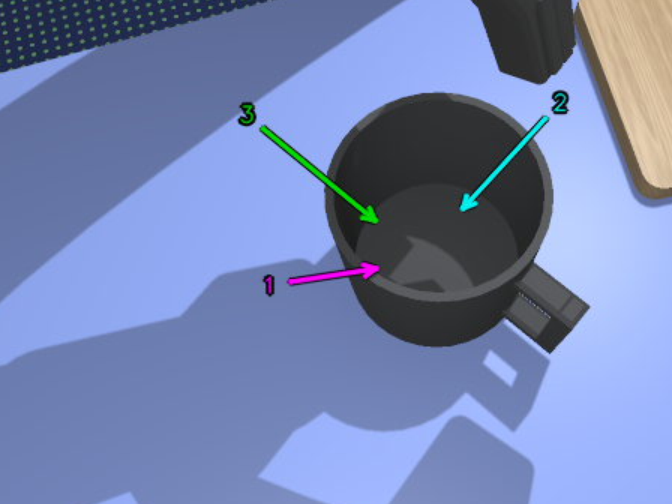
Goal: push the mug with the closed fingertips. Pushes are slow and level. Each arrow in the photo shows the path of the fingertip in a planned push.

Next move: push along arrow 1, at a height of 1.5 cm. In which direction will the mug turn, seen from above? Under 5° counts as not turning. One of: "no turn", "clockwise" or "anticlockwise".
no turn
